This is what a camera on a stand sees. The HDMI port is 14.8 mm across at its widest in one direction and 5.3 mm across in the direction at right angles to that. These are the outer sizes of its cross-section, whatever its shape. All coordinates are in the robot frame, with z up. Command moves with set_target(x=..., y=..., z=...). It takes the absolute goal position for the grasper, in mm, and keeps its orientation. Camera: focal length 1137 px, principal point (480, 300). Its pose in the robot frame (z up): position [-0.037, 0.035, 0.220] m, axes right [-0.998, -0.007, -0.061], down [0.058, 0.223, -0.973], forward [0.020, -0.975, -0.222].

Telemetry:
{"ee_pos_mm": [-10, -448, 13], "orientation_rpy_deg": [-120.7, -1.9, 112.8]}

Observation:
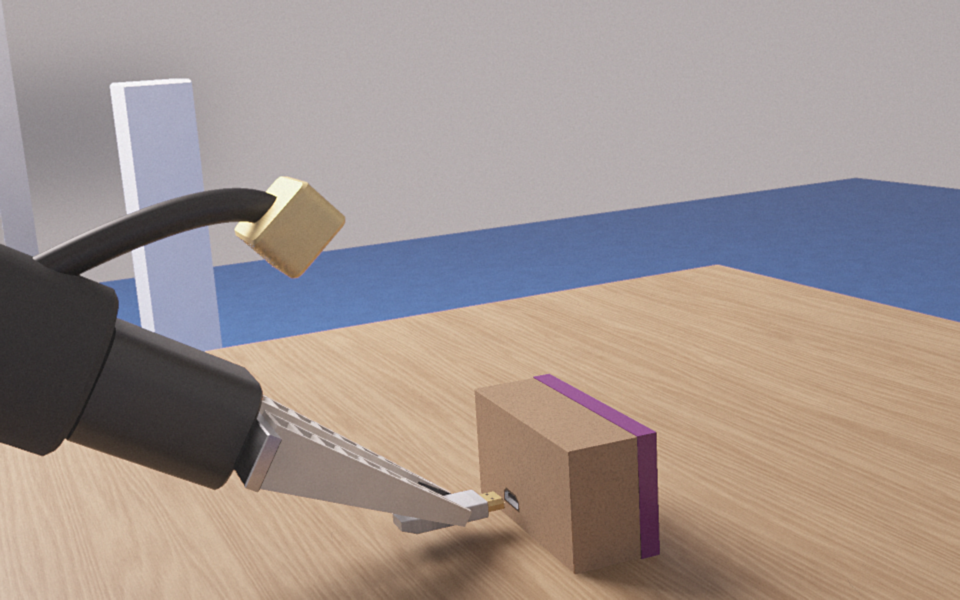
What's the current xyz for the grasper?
[-10, -448, 13]
